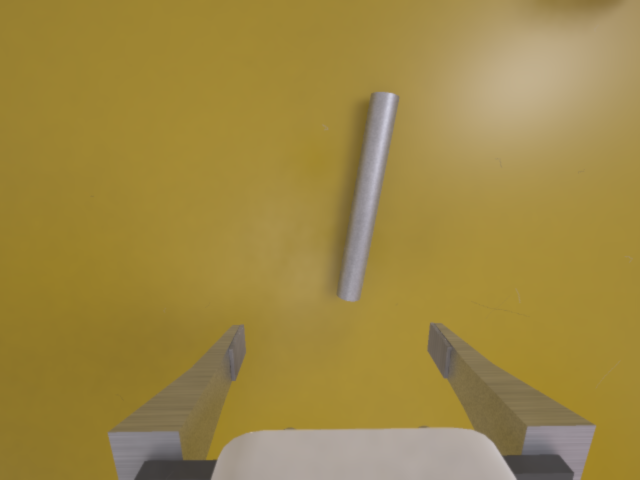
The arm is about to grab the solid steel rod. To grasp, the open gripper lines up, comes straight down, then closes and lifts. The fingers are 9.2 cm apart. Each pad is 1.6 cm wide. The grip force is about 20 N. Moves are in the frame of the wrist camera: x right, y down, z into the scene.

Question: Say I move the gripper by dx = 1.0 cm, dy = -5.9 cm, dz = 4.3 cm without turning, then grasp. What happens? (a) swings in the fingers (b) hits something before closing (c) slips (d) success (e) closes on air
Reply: d

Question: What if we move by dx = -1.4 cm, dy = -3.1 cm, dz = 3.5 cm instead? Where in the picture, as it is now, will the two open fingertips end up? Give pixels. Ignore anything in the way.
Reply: (236, 269) and (384, 268)

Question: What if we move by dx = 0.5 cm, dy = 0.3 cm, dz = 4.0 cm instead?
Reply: (270, 321) and (413, 319)
